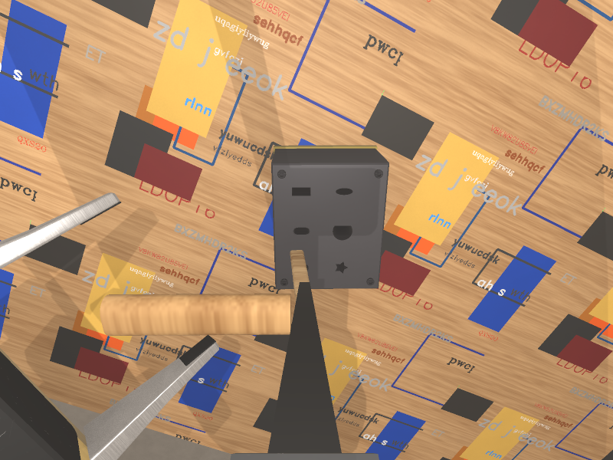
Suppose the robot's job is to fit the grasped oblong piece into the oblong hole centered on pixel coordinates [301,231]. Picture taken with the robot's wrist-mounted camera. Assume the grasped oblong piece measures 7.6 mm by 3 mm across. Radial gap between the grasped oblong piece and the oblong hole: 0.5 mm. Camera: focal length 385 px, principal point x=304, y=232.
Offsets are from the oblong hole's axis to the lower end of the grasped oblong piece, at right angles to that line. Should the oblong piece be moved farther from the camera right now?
No
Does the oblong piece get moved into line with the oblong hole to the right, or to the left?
right
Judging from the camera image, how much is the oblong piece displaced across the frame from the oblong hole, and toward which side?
3 mm toward the left
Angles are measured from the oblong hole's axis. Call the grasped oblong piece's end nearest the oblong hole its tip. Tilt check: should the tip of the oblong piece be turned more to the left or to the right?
right
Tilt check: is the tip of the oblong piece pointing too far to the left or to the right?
left
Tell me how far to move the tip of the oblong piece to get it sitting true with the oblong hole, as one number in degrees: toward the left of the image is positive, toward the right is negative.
-4°
